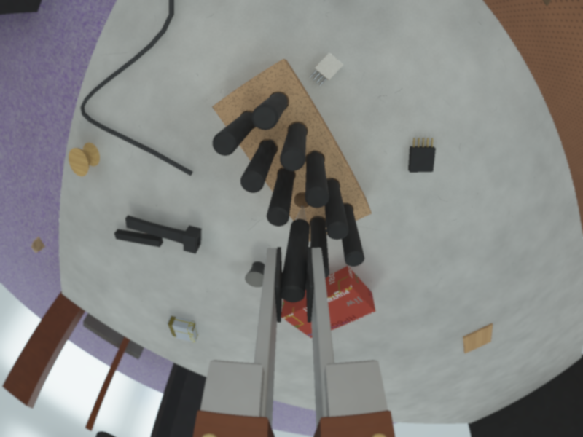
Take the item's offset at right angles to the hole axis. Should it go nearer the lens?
No
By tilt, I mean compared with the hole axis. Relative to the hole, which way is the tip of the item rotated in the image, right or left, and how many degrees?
Right, 2 degrees
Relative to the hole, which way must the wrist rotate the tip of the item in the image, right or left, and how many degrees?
Left, 2 degrees
